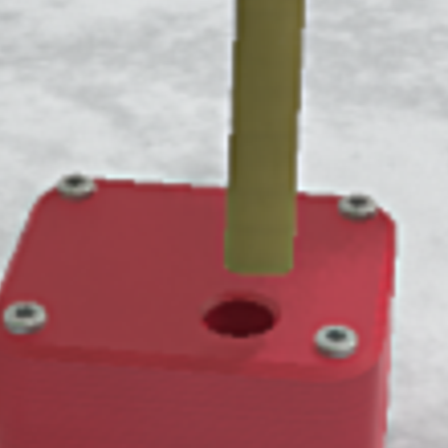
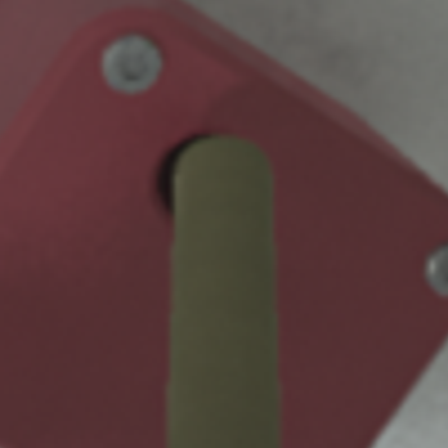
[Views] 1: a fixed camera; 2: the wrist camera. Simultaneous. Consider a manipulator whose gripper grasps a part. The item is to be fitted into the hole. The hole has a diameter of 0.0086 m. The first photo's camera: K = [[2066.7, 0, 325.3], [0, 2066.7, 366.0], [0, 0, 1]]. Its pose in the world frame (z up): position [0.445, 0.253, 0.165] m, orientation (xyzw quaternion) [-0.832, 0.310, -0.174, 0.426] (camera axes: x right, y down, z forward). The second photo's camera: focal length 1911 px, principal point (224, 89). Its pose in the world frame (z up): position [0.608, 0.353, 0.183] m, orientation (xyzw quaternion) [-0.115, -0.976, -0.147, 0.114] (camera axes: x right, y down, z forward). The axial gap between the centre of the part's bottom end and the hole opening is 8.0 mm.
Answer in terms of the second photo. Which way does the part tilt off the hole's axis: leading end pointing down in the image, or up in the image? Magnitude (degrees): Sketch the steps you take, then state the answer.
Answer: Leading end at (223, 169)
30 mm back along its center line: (223, 427)
If it were straight, that would be at (331, 296)
The difference has a component of 136.5 px down in the image
At about 12.85 px/mm, that's 136.5 / 12.85 = 10.6 mm
Its tail end leans asin(10.6 / 30) = 21° that way, so its leading end points up in the image
Answer: Up, 21°
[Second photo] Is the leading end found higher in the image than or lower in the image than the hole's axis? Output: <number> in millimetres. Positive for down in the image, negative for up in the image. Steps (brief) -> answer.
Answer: Leading end at (223, 169), hole at (205, 181)
Gap along the axis ≈ 8.0 mm
Pushed straight in, it lands at (201, 142)
Its miss has a component of 40.1 px up in the image
Scale that way ≈ 10.61 px/mm
Offset = 40.1 / 10.61 = 3.8 mm
Answer: -3.8
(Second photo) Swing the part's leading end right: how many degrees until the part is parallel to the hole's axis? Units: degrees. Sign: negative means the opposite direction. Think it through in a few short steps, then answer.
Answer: Leading end at (223, 169)
30 mm back along its center line: (223, 427)
If it were straight, that would be at (331, 296)
The difference has a component of 96.2 px left
At about 13.43 px/mm, that's 96.2 / 13.43 = 7.2 mm
Its tail end leans asin(7.2 / 30) = 14° that way, so its leading end points right
Answer: -14
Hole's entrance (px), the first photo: (239, 313)
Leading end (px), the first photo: (257, 271)
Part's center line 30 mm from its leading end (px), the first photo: (269, 15)
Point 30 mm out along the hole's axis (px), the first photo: (240, 93)
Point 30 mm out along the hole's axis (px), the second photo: (303, 303)
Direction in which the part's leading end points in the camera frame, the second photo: [0.00, -0.59, 0.80]
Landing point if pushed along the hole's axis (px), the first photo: (257, 328)
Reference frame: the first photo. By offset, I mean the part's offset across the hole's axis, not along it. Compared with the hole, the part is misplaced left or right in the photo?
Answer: Right
